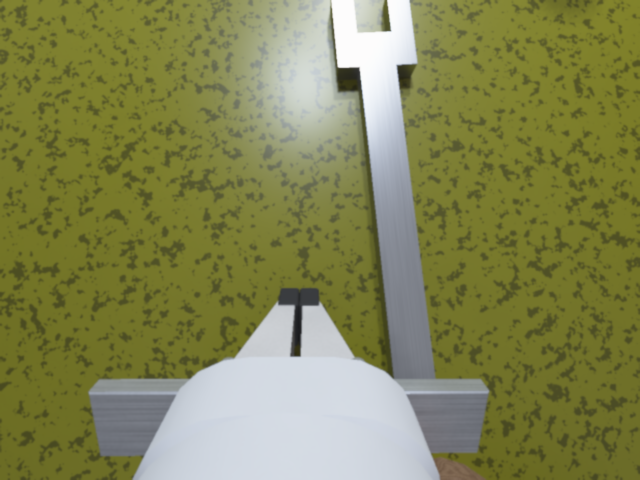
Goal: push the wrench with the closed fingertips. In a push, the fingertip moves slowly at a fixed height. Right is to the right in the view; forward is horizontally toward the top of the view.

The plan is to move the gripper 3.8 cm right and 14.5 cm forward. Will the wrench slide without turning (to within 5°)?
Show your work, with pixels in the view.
The push goes from (299, 307) to (371, 38).
In the view, it goes mostly up.
The center of mass is at (388, 178).
The push's line passes left of the center of mass.
Pushing up, left of the center of mass, turns it clockwise.
Answer: No.
